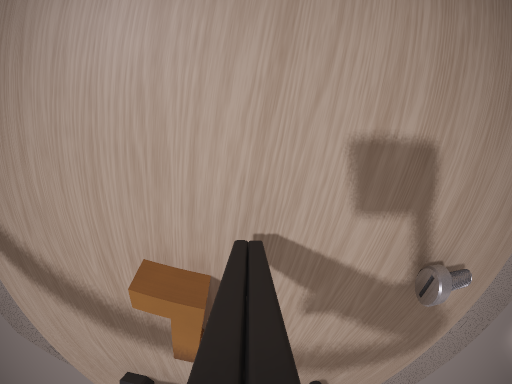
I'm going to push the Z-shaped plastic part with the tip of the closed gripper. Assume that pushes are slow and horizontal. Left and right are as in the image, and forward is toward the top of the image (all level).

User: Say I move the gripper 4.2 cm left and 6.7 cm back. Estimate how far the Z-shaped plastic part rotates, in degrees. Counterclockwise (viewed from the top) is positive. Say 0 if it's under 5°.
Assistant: 19
